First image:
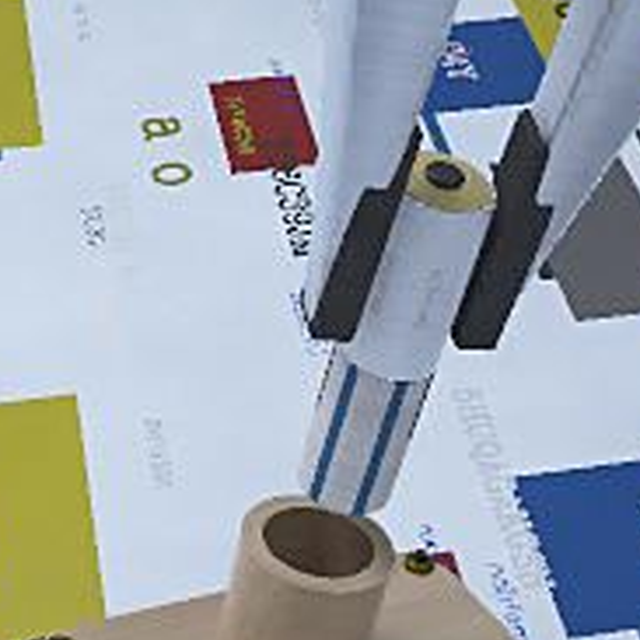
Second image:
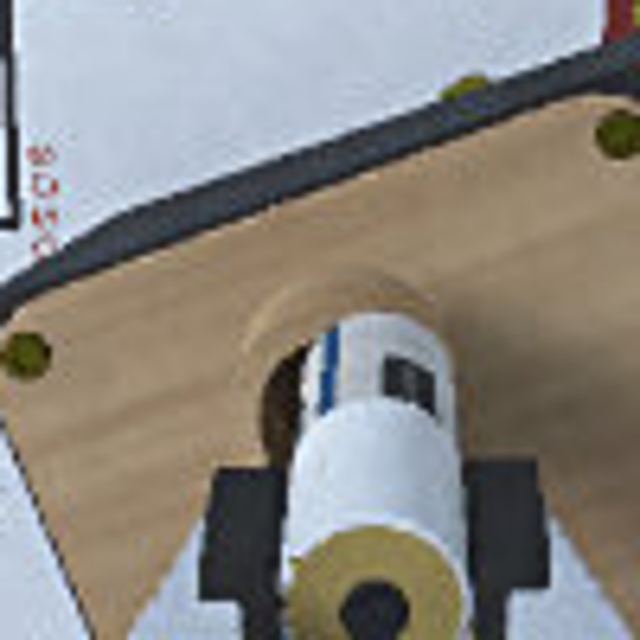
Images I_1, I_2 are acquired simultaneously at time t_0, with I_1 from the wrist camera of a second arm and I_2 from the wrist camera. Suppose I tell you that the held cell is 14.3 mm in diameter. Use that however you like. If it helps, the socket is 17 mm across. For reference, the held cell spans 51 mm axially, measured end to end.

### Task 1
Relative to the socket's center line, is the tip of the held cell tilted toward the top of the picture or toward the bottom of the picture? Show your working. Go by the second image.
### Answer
Tip at [378, 382]
50 mm back along its center line: [374, 607]
If it were straight, that would be at [374, 533]
The difference has a component of 75.4 px toward the bottom of the picture
At about 13.24 px/mm, that's 75.4 / 13.24 = 5.7 mm
Its rear end leans asin(5.7 / 50) = 7° that way, so its tip points toward the top of the picture
Answer: up
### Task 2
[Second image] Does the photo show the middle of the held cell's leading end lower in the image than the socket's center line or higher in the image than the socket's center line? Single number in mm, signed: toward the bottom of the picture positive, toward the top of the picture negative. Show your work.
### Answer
Tip at [378, 382], socket at [343, 419]
Gap along the axis ≈ 6.8 mm
Pushed straight in, it lands at [378, 367]
Its miss has a component of 52.5 px toward the top of the picture
Scale that way ≈ 9.85 px/mm
Offset = 52.5 / 9.85 = 5.3 mm
Answer: -5.3
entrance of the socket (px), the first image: [318, 541]
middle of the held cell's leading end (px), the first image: [343, 483]
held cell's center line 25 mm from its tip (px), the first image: [388, 345]
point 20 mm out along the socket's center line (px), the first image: [349, 427]
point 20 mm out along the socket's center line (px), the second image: [338, 472]
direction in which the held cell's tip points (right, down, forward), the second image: [0.00, -0.33, 0.94]
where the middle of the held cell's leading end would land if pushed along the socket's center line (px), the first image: [333, 520]
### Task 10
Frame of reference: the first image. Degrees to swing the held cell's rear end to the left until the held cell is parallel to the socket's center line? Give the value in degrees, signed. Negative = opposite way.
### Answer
2
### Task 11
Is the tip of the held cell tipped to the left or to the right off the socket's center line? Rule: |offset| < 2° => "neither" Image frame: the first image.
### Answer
left
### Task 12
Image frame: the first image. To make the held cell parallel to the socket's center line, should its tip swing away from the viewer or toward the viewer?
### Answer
toward
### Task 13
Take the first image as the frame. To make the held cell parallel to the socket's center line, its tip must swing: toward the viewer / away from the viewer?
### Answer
toward
